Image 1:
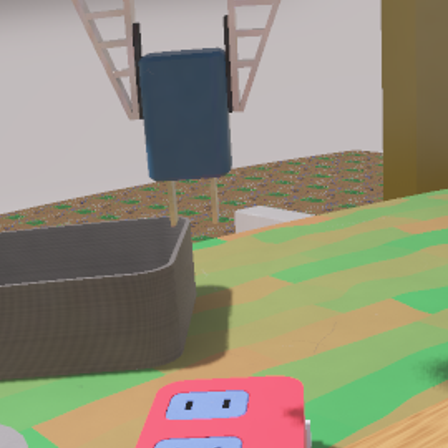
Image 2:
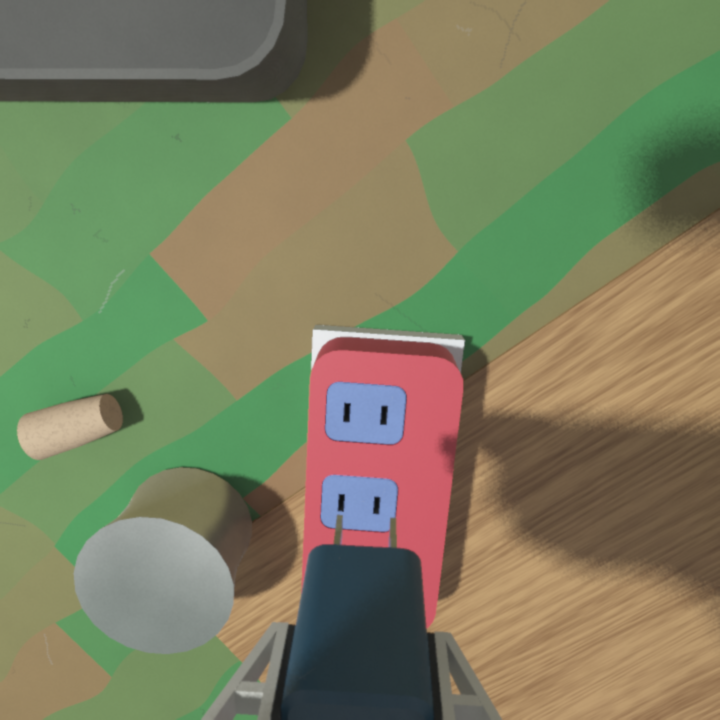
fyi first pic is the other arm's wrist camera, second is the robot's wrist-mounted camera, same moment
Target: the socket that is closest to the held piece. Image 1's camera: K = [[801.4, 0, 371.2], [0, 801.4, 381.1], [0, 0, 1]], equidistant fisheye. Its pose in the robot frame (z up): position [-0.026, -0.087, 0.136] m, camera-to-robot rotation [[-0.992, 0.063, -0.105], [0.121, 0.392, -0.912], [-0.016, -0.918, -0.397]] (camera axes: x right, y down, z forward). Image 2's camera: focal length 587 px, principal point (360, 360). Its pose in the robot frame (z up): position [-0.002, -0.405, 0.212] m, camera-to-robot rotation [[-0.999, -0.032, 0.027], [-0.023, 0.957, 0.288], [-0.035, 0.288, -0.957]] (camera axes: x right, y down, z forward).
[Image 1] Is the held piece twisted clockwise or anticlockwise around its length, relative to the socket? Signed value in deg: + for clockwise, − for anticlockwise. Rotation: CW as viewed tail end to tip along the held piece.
-1
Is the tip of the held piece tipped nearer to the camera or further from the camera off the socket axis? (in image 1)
further
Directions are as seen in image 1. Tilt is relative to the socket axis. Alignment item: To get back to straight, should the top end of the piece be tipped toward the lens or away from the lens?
The top end should be tipped 6° away from the lens.
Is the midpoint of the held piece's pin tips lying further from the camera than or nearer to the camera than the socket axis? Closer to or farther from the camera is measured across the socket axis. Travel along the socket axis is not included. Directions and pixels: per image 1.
nearer
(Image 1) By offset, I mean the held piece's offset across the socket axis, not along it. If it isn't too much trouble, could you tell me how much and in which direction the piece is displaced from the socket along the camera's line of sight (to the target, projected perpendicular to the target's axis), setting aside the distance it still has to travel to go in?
4 mm toward the camera
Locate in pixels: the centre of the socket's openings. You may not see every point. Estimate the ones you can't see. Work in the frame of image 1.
(207, 404)
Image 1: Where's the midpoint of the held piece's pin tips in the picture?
(195, 222)
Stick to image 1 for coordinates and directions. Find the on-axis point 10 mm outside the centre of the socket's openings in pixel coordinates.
(204, 376)
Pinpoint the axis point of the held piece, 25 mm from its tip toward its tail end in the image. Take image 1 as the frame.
(188, 142)
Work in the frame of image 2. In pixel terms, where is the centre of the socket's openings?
(365, 414)
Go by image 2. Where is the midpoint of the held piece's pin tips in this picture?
(366, 525)
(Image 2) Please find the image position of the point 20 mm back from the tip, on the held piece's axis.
(363, 587)
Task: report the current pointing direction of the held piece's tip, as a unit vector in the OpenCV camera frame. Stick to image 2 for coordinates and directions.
[0.04, -0.39, 0.92]
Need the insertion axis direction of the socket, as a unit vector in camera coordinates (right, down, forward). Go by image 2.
[0.03, -0.29, 0.96]
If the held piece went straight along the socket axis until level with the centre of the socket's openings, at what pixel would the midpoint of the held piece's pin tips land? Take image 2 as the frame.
(370, 424)
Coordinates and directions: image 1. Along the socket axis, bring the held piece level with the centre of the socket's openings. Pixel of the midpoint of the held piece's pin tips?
(212, 408)
